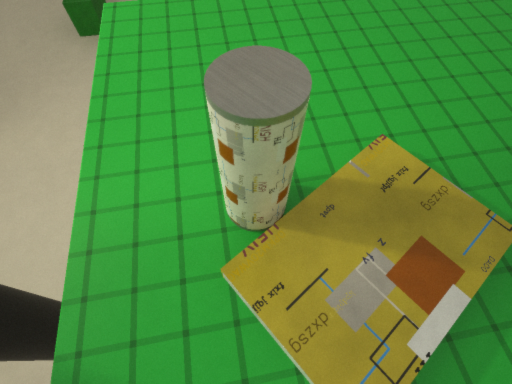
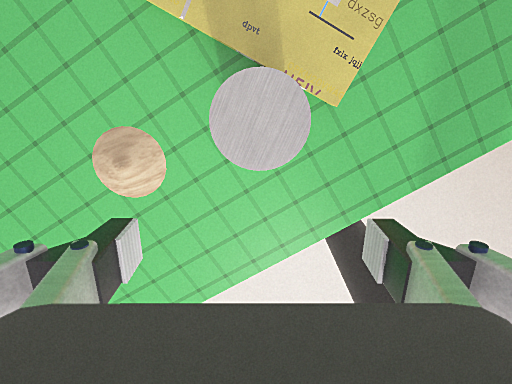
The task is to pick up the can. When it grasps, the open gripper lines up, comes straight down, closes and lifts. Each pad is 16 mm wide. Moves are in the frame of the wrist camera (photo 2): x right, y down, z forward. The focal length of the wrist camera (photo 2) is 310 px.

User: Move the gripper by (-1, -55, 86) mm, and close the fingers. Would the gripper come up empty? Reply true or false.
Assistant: false

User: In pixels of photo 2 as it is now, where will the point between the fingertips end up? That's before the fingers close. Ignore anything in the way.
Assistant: (252, 131)

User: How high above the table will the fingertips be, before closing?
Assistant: 99 mm

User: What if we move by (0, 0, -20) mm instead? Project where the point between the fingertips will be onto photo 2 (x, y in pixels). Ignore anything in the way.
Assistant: (252, 248)

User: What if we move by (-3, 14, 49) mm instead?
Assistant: (248, 250)
